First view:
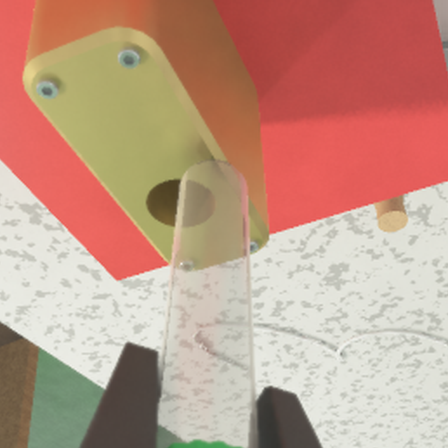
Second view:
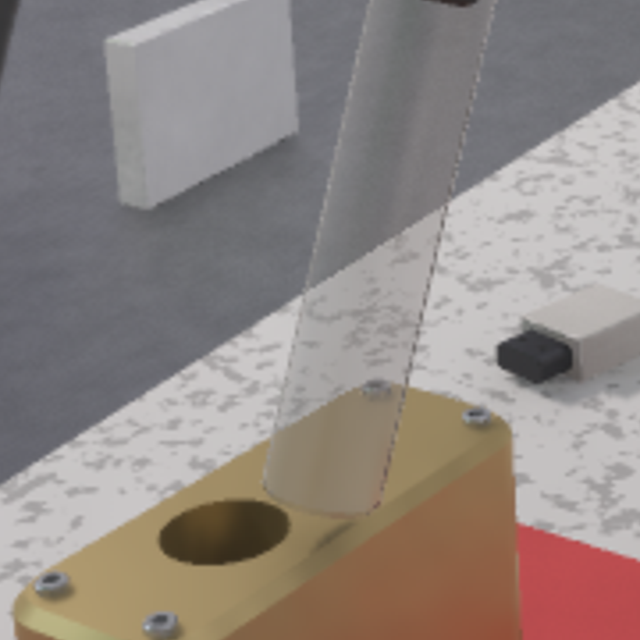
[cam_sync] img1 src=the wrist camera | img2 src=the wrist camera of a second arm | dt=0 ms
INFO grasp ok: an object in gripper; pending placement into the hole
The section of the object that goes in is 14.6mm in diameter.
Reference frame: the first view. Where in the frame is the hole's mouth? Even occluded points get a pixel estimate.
(181, 204)
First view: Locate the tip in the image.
(213, 189)
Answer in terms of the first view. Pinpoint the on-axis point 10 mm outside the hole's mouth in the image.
(181, 237)
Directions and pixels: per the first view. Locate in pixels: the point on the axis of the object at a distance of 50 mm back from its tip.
(208, 327)
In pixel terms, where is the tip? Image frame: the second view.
(320, 498)
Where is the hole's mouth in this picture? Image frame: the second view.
(224, 531)
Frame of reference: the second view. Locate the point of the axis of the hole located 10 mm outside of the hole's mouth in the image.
(218, 457)
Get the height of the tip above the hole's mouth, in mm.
4.7 mm
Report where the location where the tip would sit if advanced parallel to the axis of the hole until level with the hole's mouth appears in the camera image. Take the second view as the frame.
(322, 533)
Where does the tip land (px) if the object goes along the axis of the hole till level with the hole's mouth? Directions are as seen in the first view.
(213, 173)
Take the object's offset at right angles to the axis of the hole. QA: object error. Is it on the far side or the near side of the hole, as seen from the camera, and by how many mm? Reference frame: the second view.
Near side, 3.5 mm
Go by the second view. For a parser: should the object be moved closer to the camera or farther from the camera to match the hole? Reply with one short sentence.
It should be moved farther from the camera.
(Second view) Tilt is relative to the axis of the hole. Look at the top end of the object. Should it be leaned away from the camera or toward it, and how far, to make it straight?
Toward the camera, 9 degrees
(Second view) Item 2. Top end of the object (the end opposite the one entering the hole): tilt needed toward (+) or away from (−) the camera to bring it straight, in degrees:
9°
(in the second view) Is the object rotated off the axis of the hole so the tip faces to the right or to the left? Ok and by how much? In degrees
Left, 17°
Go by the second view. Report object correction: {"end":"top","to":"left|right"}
{"end":"top","to":"left"}
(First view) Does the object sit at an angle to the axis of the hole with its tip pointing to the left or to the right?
Right
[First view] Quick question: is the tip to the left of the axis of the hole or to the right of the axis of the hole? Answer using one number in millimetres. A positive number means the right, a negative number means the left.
7.3
